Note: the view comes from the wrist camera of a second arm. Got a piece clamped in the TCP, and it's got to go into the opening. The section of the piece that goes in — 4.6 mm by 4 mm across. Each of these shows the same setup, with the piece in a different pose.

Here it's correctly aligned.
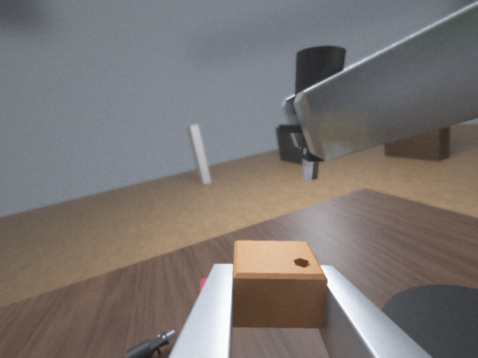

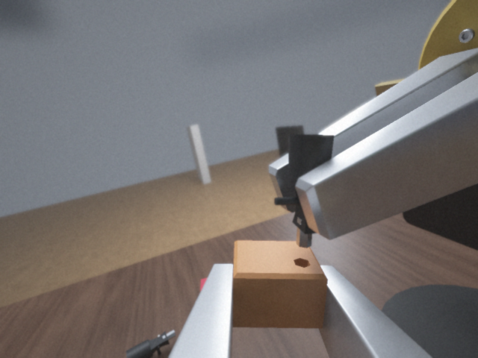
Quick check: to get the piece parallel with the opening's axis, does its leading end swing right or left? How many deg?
1° left

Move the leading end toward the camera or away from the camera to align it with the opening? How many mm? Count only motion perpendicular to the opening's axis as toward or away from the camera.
1.2 mm away

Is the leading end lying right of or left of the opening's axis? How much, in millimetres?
0.1 mm right

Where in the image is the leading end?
[303, 244]

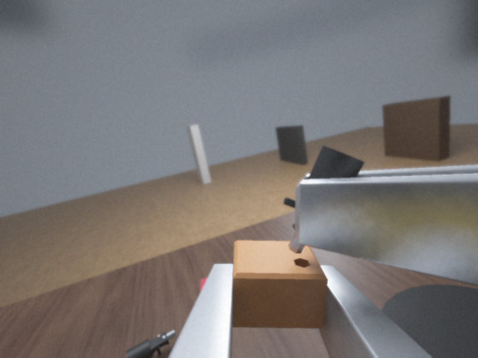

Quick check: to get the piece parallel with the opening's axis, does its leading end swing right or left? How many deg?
20° right

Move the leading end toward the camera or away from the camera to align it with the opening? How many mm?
0.6 mm toward

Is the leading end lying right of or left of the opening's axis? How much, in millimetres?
2.7 mm left

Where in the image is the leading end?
[294, 249]
